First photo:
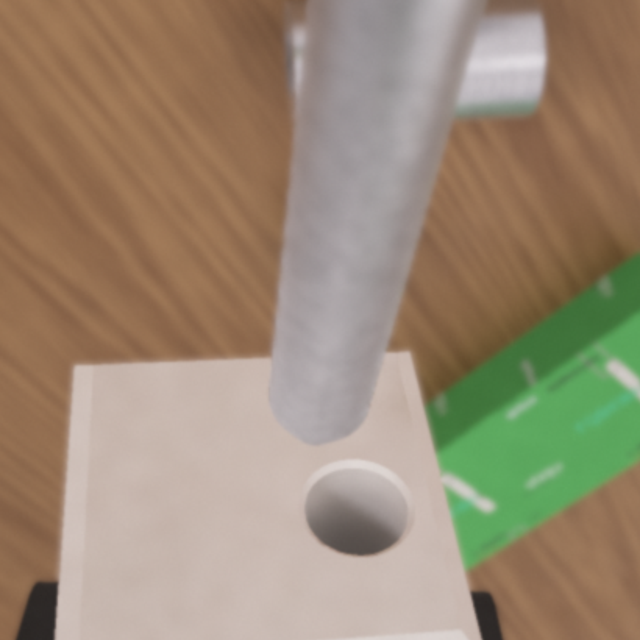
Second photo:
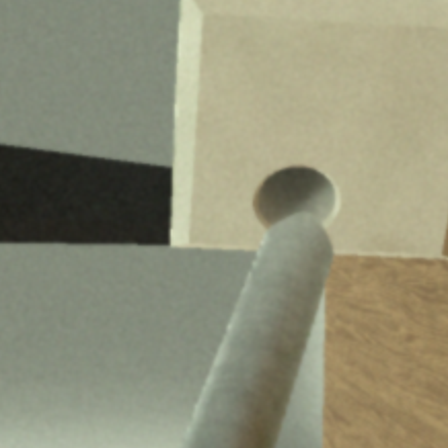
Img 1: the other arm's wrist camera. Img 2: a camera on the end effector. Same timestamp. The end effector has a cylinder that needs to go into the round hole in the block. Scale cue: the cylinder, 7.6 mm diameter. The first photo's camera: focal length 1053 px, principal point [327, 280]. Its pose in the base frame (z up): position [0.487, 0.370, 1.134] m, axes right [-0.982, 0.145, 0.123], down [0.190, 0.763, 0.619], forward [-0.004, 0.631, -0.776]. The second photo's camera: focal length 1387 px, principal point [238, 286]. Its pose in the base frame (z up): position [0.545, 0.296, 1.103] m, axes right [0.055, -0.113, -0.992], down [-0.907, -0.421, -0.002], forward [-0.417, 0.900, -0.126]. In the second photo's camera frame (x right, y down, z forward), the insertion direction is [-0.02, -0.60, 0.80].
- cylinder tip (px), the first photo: [314, 422]
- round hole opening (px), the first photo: [357, 506]
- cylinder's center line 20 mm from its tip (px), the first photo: [341, 281]
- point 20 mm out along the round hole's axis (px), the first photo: [382, 344]
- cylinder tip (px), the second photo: [305, 227]
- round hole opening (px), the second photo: [296, 201]
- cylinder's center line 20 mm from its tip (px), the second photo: [266, 339]
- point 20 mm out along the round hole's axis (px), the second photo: [307, 308]
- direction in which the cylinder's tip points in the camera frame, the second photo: [0.22, -0.56, 0.80]
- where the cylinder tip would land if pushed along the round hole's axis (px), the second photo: [299, 168]
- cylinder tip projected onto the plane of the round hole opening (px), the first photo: [305, 511]
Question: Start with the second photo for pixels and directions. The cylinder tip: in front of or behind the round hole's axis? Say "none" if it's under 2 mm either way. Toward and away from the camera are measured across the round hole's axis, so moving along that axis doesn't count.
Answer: in front
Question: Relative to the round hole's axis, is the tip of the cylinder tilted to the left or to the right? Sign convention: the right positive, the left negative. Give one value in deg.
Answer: 14
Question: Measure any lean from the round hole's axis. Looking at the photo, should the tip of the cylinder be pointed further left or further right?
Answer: It should be pointed further left.
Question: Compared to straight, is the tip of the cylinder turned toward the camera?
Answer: No
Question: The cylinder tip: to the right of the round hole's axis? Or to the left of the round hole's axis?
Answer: right
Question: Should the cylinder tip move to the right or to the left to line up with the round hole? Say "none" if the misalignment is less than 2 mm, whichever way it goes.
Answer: none
